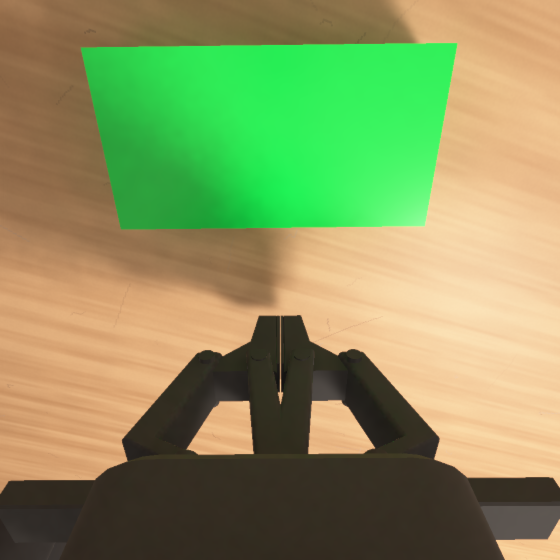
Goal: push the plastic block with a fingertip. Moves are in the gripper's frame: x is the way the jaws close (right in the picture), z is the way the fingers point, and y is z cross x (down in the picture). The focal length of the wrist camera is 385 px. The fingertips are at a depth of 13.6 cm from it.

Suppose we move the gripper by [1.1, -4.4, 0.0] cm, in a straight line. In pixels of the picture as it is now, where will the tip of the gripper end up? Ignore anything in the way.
[316, 210]

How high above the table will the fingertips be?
1.3 cm

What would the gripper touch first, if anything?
The plastic block
